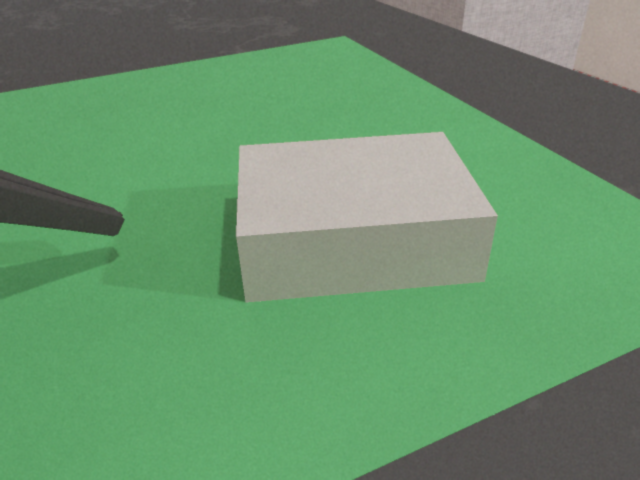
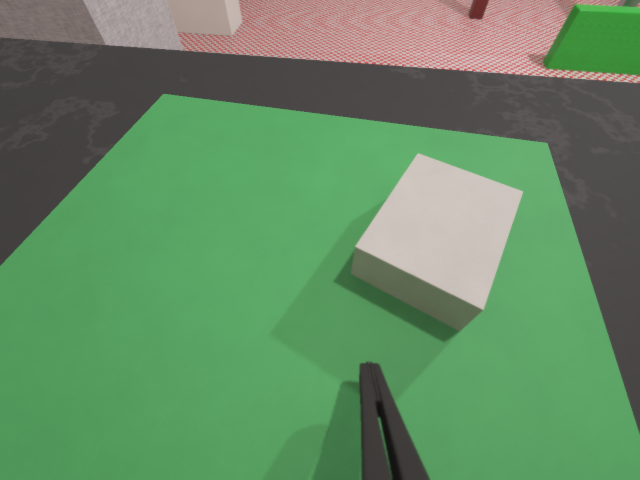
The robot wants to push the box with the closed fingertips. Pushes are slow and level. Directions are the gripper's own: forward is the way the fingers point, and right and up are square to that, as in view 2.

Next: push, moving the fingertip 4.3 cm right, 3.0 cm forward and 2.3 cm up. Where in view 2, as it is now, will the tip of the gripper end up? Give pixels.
[452, 285]

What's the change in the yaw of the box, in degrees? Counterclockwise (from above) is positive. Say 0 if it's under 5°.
11

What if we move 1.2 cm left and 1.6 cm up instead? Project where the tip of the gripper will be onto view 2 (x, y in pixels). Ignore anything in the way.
[339, 335]

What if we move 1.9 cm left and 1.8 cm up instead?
[322, 330]
